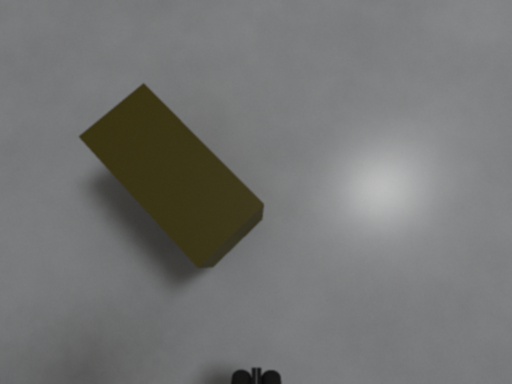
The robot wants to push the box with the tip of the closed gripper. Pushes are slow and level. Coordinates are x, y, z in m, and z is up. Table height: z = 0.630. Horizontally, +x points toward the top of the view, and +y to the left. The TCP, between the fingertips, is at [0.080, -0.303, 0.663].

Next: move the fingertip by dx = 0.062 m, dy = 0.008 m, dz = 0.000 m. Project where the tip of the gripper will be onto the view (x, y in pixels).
[236, 210]

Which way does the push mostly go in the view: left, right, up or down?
up

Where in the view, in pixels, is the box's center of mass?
[181, 182]

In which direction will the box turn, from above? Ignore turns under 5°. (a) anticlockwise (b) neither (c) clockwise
a
